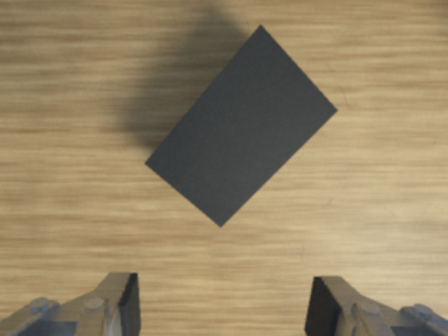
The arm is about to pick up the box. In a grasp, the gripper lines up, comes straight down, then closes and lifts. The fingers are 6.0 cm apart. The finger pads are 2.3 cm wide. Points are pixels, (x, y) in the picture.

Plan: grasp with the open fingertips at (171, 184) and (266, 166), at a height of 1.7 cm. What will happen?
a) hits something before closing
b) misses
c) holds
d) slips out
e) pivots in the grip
a
